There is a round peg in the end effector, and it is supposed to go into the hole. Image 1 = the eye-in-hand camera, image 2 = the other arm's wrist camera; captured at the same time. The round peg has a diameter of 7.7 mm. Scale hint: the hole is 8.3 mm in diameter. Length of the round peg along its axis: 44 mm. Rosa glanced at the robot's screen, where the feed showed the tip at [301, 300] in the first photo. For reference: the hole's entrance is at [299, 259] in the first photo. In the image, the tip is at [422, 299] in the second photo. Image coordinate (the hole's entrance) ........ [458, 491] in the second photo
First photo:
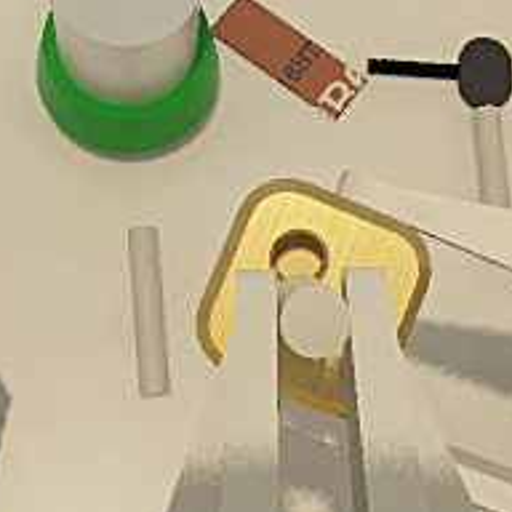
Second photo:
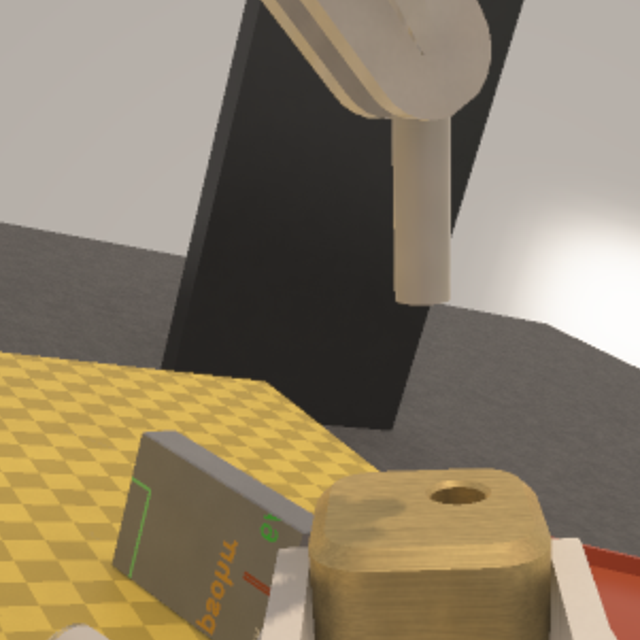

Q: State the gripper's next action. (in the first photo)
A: Move the round peg 4.9 mm toward the top of the picture. Then push it straight in.
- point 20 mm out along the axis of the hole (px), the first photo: [300, 263]
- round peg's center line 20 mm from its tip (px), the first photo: [306, 309]
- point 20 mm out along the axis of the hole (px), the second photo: [456, 362]
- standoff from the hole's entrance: 29.6 mm
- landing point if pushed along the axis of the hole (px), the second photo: [428, 497]
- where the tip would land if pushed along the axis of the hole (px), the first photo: [298, 289]
